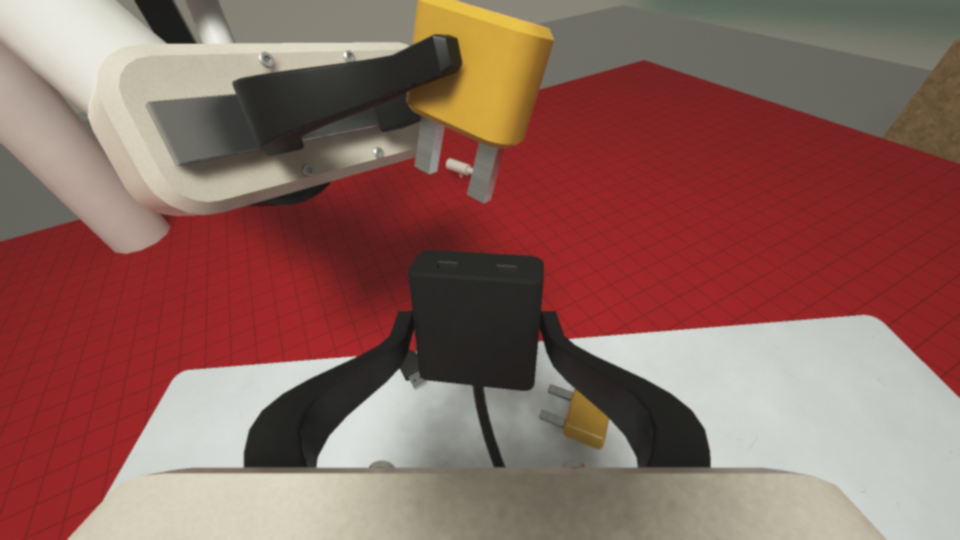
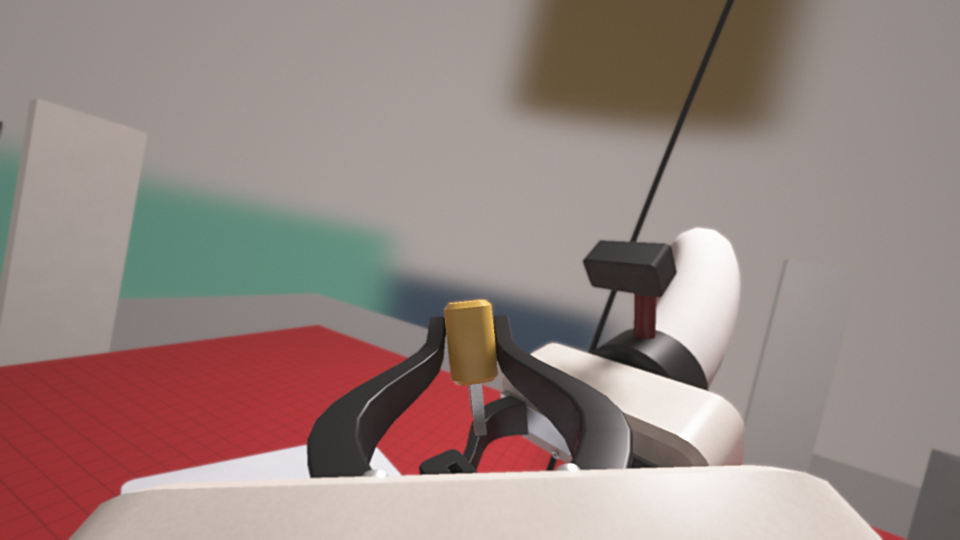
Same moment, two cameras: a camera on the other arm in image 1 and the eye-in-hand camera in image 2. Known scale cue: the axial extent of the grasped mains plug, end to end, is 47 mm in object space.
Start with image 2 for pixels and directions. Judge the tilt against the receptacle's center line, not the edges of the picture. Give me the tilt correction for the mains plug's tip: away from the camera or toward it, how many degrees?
Away from the camera, 16°
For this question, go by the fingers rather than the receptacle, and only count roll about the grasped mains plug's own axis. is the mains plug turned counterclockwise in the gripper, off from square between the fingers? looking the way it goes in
yes
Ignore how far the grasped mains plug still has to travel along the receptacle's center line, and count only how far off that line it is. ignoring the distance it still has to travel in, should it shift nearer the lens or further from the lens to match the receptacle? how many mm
further from the lens, 5.0 mm
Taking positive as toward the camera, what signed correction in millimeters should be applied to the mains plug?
-5.0 mm
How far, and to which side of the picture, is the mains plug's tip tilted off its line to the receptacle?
2° to the right
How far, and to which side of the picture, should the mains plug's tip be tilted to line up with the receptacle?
2° to the left
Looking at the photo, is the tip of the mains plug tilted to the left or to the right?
To the right.
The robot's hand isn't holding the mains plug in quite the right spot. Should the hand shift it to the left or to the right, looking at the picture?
It should shift it to the left.
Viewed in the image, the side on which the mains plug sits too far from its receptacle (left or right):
Right
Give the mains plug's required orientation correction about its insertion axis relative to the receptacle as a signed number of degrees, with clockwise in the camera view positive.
-26°
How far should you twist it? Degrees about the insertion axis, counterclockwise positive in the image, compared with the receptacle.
+26
